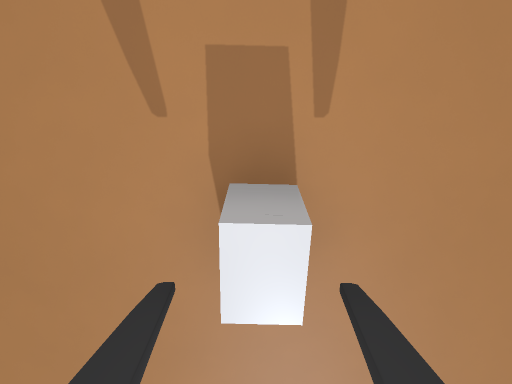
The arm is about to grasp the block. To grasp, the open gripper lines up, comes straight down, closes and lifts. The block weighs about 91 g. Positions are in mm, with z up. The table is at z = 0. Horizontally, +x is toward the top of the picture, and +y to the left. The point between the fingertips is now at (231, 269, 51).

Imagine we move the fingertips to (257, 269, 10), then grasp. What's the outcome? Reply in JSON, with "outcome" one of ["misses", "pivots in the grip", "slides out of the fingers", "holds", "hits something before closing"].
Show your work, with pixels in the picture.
Open fingertips: (191, 197) and (327, 198)
Their height above the table: 10 mm
Way in: clear.
The fingers overlap it by 40 mm from their tips.
Width at the pads: 37 mm
Once gripped, the pads press on it head-on.
Weight: about 91 g
Center of mass: (262, 247), 22 mm horizontally from the middle of where it's gripped
The pads can hold that.
Answer: {"outcome": "holds"}
